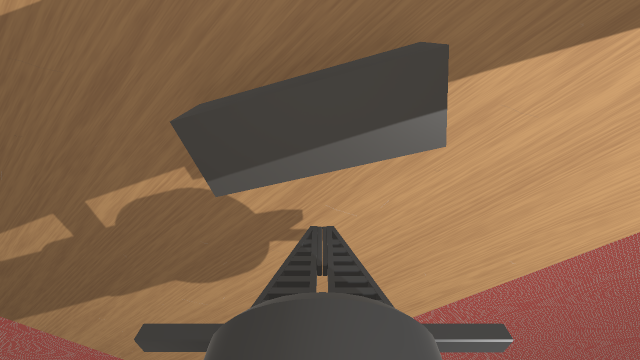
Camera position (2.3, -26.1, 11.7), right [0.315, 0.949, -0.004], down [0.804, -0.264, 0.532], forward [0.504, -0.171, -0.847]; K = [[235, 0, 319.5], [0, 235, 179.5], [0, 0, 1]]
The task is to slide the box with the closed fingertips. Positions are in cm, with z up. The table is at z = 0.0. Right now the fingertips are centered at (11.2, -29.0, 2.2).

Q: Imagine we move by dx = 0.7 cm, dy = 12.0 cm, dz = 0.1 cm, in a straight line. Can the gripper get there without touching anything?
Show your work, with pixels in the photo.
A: Path of the gripper's tip: (322, 231) to (566, 185)
Height above the table: 2.2 cm to 2.3 cm
Nothing is in the way.
Answer: Yes
